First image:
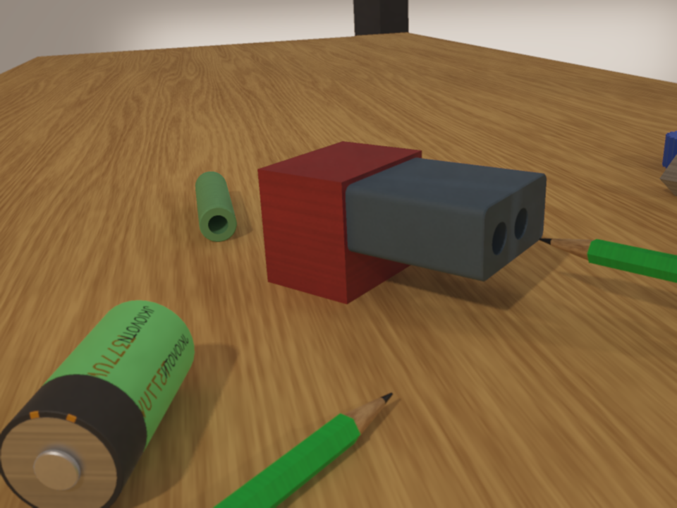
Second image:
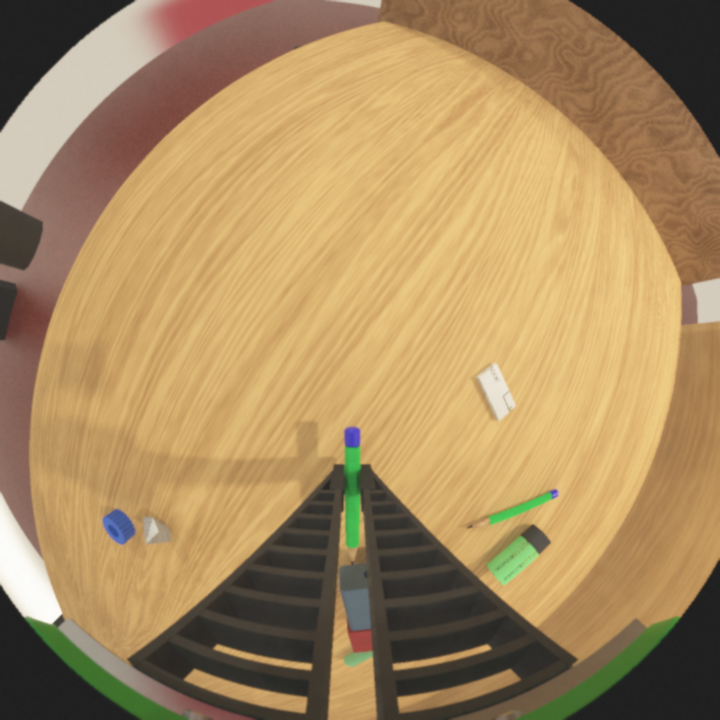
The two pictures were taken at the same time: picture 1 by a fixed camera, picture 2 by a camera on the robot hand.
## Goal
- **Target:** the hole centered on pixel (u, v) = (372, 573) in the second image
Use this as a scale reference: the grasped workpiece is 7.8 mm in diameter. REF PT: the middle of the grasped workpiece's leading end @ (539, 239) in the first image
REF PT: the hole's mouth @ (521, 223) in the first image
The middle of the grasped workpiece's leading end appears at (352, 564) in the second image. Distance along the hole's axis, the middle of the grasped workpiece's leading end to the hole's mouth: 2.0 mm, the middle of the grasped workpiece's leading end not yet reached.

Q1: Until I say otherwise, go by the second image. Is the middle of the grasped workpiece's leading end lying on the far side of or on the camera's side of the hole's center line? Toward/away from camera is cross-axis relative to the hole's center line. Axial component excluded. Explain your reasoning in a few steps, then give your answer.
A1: The second image: leading end at (352, 564), hole at (372, 573)
The first image: leading end at (539, 239), hole at (521, 223)
Let g be the gap along the axis, d the offset away from the second image's camera, and s the offset to the right in the second image
s ≈ -10.5 mm
In the second image it looks 6.9 mm out along the axis: 0.68 g + 0.74 d + 0.03 s = 6.9
In the first image it looks 3.8 mm across the axis (down is positive): 0.93 d + 0.36 s = 3.8
Solving: g = 1.7 mm, d = 8.2 mm
Answer: far side

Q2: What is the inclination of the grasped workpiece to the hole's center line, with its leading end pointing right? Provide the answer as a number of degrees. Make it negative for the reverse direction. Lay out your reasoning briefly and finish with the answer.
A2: Leading end at (352, 564)
50 mm back along its center line: (352, 498)
If it were straight, that would be at (341, 498)
The difference has a component of 11.2 px right
At about 1.97 px/mm, that's 11.2 / 1.97 = 5.7 mm
Its tail end leans asin(5.7 / 50) = 7° that way, so its leading end points left
Answer: -7

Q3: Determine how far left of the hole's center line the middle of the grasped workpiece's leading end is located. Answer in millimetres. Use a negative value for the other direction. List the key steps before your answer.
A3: Leading end at (352, 564), hole at (372, 573)
Gap along the axis ≈ 2.0 mm
Pushed straight in, it lands at (352, 566)
Its miss has a component of 18.1 px left
Scale that way ≈ 1.73 px/mm
Offset = 18.1 / 1.73 = 10.5 mm
Answer: 10.5
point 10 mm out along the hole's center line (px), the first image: (553, 229)
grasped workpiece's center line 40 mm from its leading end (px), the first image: (669, 267)
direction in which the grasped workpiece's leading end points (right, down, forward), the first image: [-0.72, -0.21, 0.66]
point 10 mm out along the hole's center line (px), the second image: (370, 562)
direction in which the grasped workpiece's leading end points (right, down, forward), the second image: [0.00, 1.00, 0.00]
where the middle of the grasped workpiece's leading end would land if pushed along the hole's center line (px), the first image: (533, 238)

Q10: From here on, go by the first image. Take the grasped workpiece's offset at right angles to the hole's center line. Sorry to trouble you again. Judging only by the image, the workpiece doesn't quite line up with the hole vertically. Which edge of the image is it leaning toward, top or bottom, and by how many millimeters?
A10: Bottom, 3.7 mm

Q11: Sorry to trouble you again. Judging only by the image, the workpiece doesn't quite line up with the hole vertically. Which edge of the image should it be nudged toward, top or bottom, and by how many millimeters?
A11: Top, 3.7 mm

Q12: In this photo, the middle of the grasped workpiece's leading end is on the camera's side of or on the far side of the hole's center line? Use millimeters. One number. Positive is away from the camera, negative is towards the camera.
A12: 12.7
